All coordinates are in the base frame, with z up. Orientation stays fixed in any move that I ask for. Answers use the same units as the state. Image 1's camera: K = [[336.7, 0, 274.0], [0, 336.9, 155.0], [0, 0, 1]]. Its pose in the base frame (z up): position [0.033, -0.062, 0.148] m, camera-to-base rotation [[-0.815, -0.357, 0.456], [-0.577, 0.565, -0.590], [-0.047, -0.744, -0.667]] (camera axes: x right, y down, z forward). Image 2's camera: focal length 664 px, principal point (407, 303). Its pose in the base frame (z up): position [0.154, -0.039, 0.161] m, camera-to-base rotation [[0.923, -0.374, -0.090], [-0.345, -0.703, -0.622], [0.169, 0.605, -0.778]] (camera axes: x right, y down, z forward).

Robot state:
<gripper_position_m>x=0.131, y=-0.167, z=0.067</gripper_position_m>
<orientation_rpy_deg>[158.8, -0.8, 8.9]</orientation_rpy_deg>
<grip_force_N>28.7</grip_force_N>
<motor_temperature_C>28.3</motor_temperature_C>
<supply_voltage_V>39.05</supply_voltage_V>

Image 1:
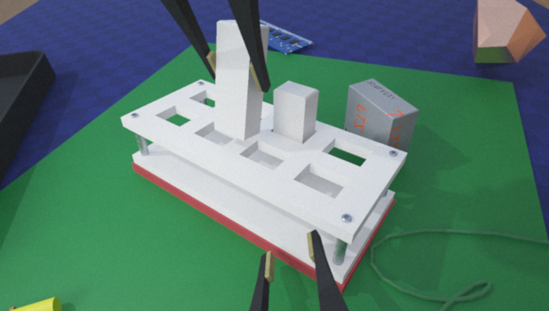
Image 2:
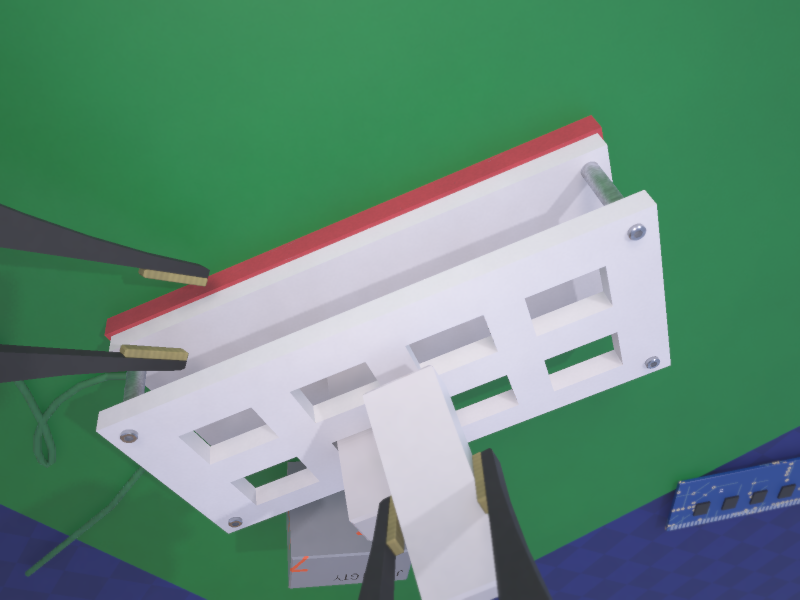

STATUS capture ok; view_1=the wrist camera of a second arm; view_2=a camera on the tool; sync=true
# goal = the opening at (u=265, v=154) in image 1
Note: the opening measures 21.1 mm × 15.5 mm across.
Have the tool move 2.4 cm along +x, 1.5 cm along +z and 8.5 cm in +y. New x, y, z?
x=0.155, y=-0.082, z=0.082

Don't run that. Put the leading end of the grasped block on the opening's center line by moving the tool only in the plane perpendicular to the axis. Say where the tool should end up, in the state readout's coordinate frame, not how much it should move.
x=0.114, y=-0.168, z=0.067
